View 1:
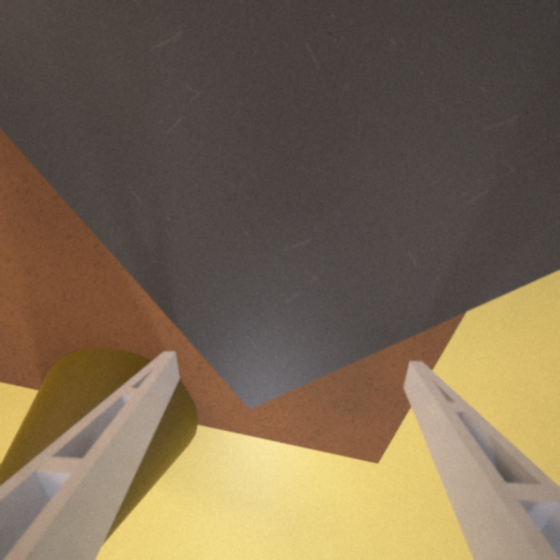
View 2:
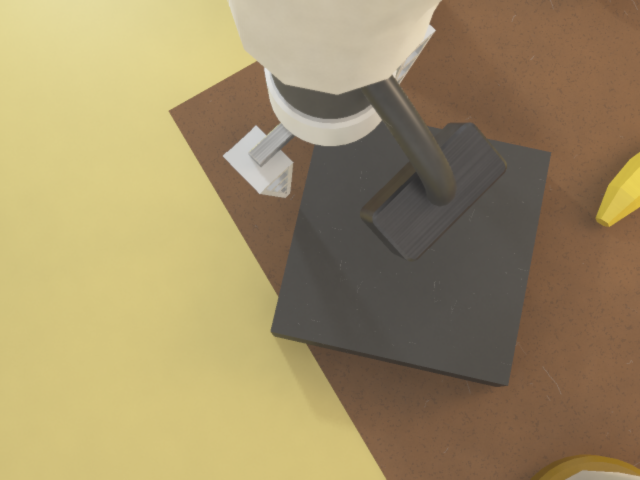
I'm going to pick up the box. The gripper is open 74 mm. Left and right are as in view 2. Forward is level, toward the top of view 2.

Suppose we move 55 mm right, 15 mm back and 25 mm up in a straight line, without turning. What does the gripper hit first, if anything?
Nothing
